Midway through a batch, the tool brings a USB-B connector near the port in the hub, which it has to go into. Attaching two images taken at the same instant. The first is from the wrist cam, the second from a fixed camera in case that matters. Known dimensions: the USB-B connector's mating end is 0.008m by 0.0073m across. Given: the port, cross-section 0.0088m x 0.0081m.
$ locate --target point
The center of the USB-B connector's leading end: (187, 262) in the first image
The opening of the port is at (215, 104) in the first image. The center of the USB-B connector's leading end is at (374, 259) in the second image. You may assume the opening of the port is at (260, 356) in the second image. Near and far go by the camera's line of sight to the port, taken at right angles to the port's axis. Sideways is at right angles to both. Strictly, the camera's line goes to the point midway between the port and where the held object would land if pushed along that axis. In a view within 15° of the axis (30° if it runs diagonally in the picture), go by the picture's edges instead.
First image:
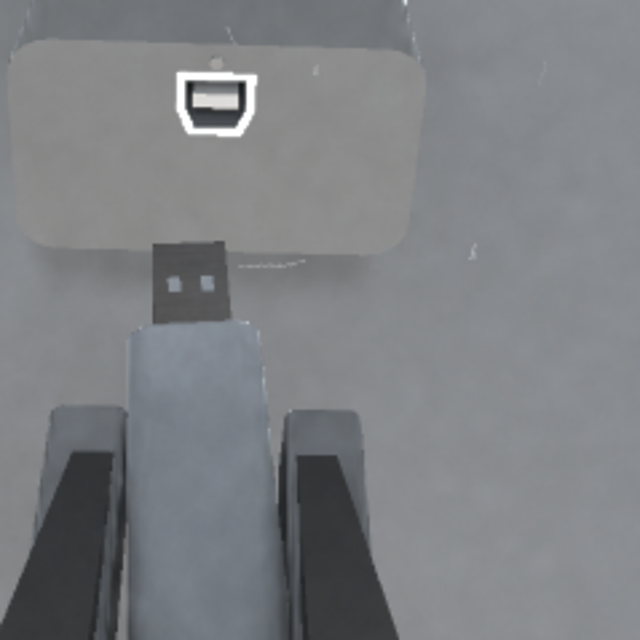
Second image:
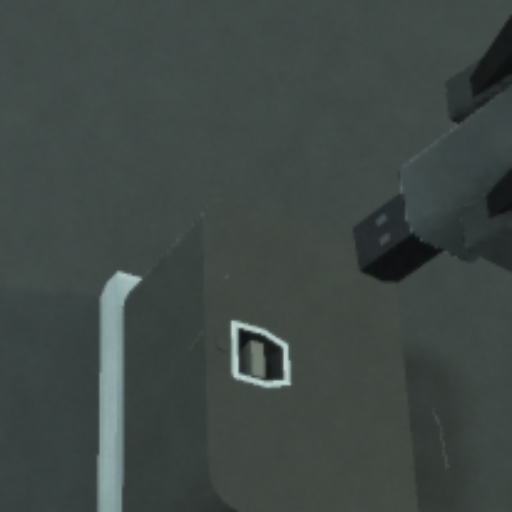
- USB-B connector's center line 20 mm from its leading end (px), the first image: (196, 427)
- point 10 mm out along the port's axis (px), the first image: (214, 145)
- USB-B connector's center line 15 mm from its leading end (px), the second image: (451, 204)
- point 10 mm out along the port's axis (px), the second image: (293, 327)
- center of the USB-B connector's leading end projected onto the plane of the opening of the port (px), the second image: (253, 368)
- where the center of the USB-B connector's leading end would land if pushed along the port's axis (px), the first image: (198, 96)
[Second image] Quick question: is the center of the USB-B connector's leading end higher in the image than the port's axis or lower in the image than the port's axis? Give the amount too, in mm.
1 mm lower
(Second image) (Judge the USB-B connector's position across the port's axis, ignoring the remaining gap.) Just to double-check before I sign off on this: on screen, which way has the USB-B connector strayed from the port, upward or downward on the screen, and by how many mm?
Downward, 1 mm
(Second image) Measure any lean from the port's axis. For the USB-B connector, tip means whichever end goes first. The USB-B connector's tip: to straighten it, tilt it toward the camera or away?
Away, by 11.1°.
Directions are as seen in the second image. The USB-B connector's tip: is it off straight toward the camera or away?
Toward, by 11.1°.
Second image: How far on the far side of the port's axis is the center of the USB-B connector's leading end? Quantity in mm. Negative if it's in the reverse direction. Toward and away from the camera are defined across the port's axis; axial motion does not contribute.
-3
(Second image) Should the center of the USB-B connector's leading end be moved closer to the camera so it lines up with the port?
no
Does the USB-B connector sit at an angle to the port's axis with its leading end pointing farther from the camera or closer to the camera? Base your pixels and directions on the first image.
closer
